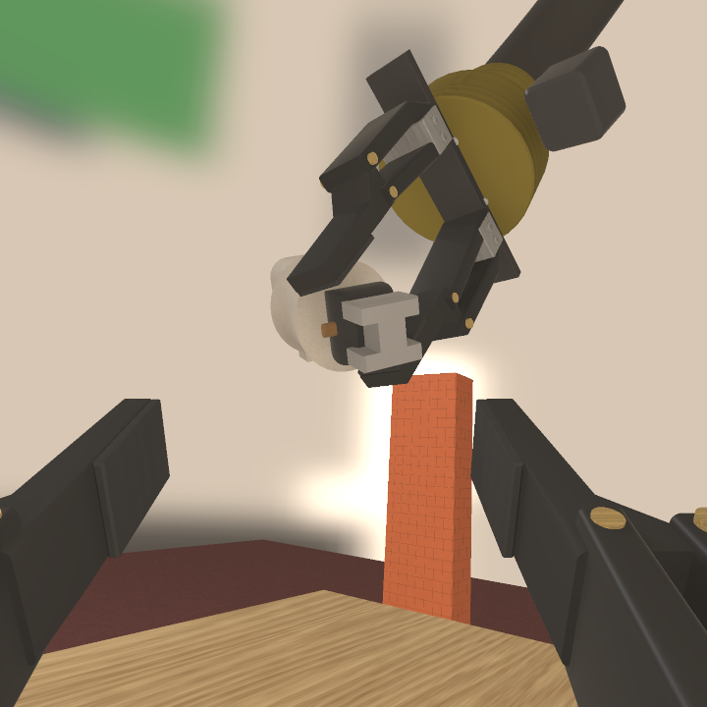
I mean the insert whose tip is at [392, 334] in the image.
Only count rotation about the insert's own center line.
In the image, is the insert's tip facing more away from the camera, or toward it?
Toward
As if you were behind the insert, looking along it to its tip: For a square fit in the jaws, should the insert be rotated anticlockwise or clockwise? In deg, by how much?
Clockwise, 30°
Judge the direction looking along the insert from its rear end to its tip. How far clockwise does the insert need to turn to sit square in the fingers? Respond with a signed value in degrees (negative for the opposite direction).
30
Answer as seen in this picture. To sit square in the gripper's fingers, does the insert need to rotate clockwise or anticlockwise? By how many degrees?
Anticlockwise, 30°
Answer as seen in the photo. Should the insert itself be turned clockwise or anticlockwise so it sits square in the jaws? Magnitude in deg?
Anticlockwise, 30°
